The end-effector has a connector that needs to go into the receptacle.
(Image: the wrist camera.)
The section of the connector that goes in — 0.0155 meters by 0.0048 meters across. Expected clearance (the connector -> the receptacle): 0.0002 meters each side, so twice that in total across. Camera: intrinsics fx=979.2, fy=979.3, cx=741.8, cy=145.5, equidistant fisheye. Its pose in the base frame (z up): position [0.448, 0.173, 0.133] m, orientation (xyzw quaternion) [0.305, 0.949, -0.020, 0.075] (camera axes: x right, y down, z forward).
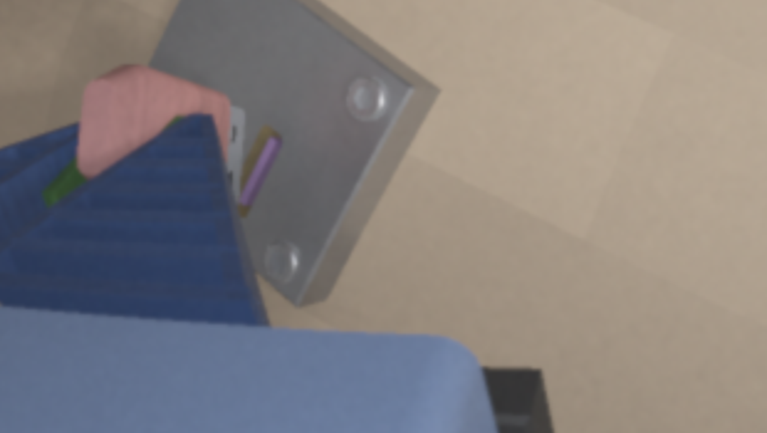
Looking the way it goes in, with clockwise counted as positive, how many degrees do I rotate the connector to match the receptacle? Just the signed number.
+33
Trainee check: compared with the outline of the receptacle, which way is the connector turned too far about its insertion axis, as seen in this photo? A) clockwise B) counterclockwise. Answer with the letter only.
B
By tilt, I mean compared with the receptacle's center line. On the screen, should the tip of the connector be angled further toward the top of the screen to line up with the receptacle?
Yes
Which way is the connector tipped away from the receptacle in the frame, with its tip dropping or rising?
dropping
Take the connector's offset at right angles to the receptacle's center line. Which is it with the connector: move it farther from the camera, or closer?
Move it farther from the camera, 1.2 mm.
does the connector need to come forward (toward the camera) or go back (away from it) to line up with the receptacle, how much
back, 1.2 mm
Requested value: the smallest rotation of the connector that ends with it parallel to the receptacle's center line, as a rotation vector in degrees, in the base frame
[-4, 9, 0]
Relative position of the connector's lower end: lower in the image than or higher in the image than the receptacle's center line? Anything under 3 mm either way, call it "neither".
neither
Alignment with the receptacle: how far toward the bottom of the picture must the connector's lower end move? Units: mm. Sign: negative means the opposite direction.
+2.2
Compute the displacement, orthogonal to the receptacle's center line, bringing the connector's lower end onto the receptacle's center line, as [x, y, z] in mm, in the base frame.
[2.2, 1.2, 0.0]
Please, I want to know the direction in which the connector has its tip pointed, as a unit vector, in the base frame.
[0.15, 0.06, -0.99]
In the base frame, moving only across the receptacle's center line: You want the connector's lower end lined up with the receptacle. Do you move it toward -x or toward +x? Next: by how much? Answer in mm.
2.2 mm +x
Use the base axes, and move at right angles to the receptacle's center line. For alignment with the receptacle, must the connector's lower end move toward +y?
Yes
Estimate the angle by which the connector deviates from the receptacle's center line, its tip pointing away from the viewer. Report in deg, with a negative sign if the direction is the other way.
+5
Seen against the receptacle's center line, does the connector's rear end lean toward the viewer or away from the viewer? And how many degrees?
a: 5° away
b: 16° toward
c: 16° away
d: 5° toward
d
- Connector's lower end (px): (230, 158)
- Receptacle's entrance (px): (254, 171)
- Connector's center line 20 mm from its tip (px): (153, 141)
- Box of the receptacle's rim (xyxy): [224, 121, 285, 221]
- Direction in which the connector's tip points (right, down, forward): [0.07, 0.13, 0.99]
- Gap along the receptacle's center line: 7.7 mm
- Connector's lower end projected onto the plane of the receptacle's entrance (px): (259, 157)
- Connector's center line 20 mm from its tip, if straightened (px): (143, 161)
